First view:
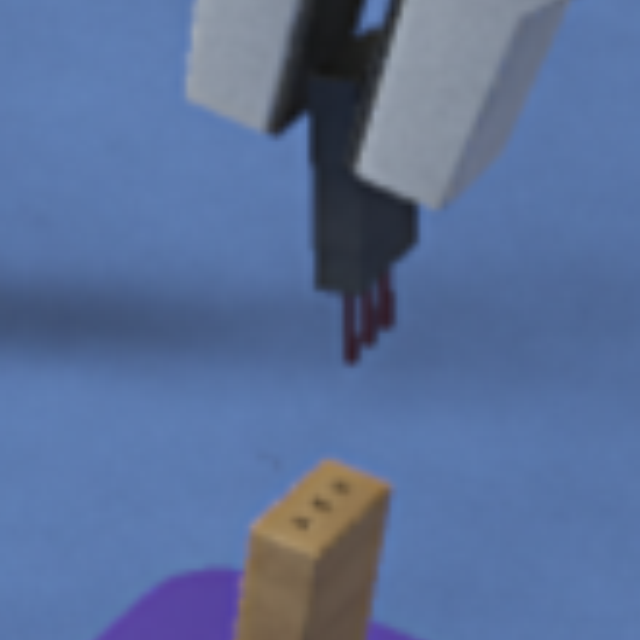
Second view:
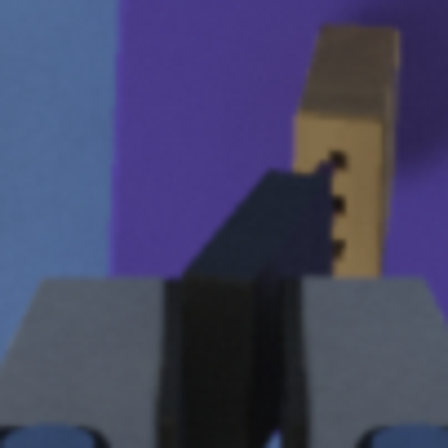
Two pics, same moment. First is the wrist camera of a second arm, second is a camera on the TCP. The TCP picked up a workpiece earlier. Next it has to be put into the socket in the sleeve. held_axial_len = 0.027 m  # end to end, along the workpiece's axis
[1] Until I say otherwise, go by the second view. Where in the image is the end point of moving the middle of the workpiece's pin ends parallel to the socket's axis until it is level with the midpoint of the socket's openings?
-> (340,149)
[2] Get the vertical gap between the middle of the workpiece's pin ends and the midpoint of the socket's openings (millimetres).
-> 14.6 mm
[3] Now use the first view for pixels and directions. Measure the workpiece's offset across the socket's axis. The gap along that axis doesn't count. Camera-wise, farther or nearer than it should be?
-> Farther
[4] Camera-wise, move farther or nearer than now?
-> Nearer
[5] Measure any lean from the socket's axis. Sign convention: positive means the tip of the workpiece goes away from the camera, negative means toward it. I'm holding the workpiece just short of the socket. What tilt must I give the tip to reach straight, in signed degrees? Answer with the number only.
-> 4
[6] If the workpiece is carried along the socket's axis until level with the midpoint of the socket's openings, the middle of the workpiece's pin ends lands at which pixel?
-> (347,481)
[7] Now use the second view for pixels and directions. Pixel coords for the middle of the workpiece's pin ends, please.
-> (327,216)
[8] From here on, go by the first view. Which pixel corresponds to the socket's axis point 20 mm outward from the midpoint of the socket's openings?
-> (352,313)
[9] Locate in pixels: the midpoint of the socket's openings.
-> (322,503)
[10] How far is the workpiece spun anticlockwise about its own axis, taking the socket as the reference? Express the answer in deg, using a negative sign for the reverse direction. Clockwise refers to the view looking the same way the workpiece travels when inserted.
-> 2
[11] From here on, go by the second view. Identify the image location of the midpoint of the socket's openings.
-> (337,205)
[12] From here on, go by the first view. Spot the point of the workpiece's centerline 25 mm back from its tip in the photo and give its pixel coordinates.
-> (363,77)
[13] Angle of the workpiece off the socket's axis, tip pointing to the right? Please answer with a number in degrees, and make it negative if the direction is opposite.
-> 9
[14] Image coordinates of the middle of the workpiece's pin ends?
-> (369,345)
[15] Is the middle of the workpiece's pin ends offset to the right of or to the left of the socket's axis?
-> Right
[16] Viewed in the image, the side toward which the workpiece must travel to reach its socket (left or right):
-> Left
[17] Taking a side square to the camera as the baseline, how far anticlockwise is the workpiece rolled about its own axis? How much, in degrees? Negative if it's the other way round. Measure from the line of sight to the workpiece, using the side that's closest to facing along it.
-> -26
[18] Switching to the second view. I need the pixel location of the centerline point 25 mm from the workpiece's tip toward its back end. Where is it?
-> (227,357)
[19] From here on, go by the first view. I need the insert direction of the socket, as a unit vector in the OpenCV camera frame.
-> [-0.02, 0.76, 0.64]
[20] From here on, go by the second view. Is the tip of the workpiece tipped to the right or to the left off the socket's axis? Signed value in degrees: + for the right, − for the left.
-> 10
